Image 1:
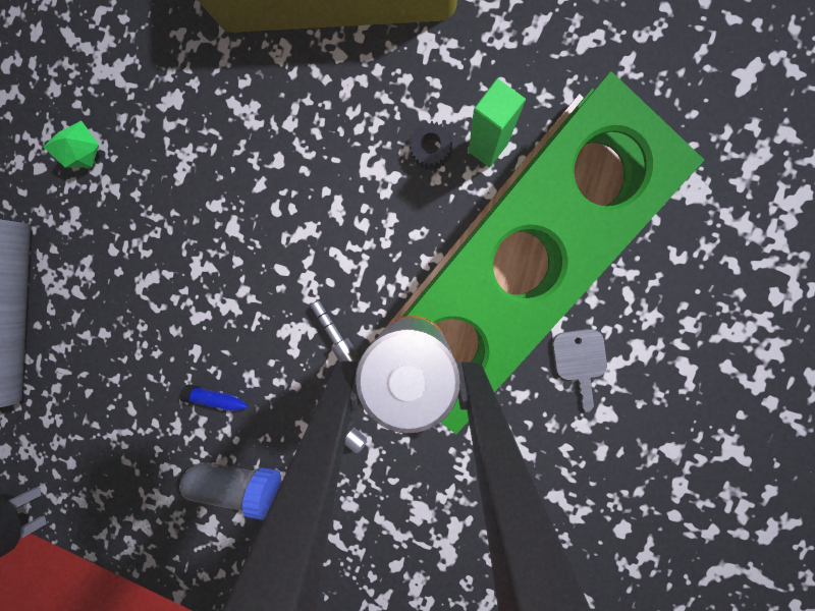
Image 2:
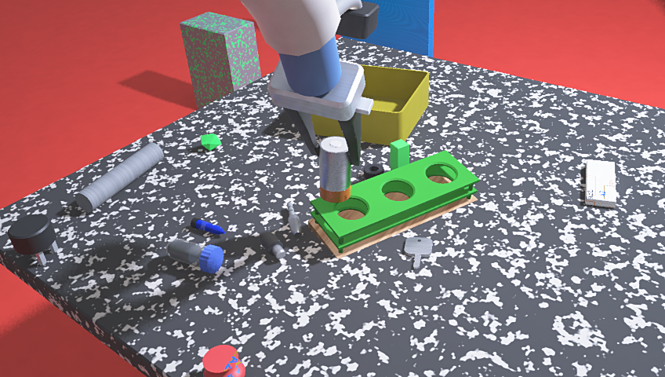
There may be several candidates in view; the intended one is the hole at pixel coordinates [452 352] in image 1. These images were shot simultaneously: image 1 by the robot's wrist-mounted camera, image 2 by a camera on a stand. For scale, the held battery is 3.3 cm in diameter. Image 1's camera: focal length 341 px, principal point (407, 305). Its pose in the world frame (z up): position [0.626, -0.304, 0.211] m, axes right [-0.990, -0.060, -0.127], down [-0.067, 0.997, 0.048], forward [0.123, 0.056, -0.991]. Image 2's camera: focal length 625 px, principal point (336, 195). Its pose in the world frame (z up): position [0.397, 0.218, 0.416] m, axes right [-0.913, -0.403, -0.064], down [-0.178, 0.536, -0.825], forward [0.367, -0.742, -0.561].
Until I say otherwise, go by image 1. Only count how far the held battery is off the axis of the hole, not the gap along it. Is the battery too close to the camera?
Yes.

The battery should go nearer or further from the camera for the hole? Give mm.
Further, 9 mm.

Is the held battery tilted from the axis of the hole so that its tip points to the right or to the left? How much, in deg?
right, 1°

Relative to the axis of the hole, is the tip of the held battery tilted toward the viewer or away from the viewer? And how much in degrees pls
away, 6°

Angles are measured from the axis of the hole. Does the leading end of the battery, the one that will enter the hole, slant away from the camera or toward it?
away

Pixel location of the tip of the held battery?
(413, 348)

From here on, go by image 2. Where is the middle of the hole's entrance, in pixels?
(351, 207)

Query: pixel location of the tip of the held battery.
(334, 193)

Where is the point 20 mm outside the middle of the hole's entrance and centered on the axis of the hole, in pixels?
(351, 193)

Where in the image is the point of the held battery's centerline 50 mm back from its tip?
(335, 153)

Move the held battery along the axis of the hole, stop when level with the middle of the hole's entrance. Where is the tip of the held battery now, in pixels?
(334, 200)

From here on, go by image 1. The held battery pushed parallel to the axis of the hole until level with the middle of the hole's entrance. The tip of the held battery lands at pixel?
(412, 344)
